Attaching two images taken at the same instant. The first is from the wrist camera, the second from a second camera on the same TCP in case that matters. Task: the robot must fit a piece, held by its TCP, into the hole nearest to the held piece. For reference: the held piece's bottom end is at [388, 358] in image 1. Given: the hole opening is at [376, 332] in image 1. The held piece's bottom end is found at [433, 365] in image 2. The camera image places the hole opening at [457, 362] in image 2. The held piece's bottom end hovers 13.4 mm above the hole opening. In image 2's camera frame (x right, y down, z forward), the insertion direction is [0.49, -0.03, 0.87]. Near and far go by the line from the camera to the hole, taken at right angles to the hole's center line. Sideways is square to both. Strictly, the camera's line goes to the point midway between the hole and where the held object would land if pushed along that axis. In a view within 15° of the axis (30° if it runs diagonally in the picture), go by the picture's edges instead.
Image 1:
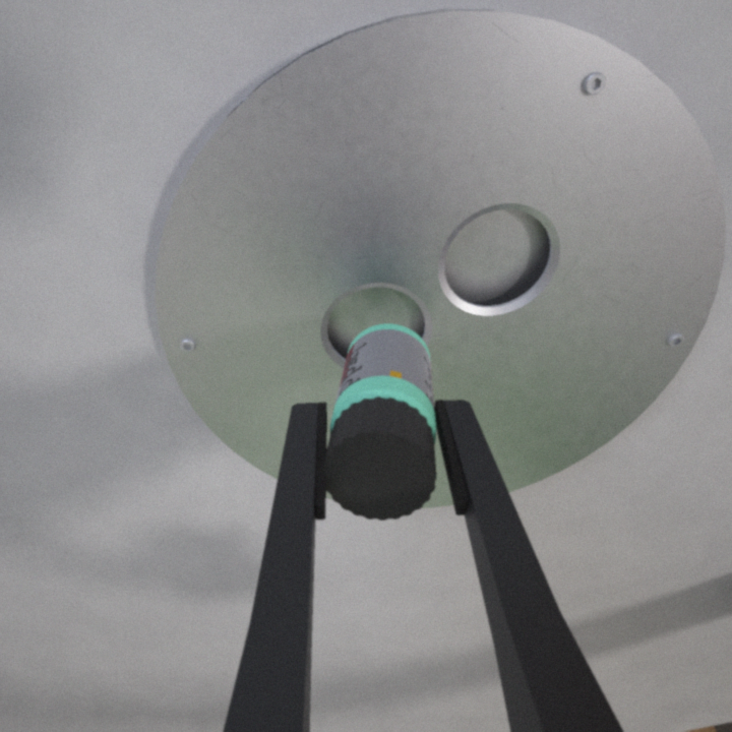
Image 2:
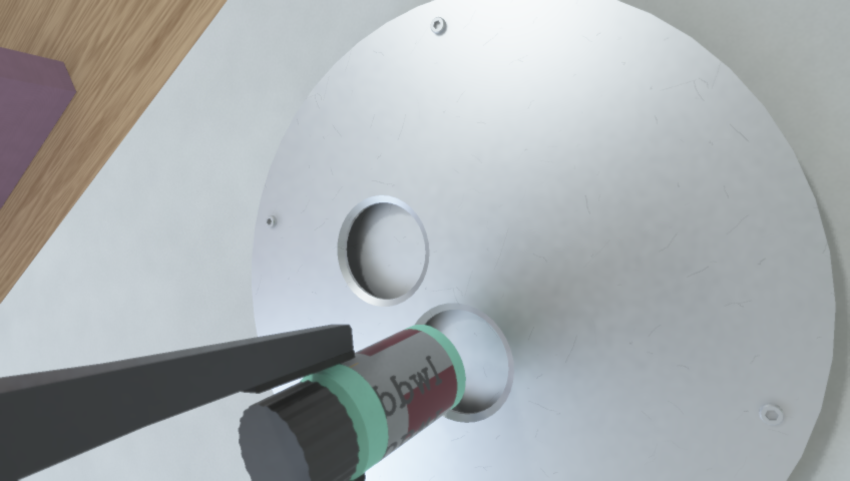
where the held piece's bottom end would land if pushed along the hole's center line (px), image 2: [455, 353]

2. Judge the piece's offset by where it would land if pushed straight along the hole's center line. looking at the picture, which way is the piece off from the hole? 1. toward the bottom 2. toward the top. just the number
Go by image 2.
2

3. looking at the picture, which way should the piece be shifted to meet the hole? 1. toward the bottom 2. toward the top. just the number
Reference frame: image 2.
1
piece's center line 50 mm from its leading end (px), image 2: [272, 460]
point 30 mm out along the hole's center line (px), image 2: [399, 392]
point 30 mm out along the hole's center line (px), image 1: [384, 398]
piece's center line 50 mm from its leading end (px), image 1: [378, 478]

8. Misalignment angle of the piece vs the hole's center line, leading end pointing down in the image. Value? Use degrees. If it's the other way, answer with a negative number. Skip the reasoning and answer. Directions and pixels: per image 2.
-3
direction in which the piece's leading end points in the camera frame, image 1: [0.08, -0.47, 0.88]
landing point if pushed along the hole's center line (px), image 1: [384, 332]

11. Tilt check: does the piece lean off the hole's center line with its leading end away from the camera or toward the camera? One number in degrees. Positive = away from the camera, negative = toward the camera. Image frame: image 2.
-12
